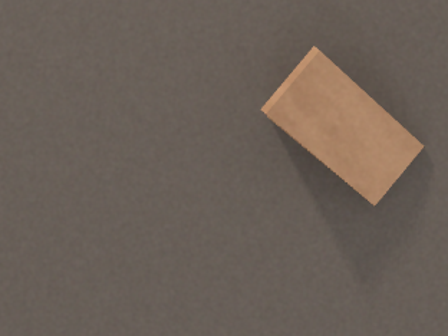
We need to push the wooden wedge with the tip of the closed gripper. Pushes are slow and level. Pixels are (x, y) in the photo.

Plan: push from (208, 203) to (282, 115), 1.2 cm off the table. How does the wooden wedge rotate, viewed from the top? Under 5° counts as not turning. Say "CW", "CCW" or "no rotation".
CW
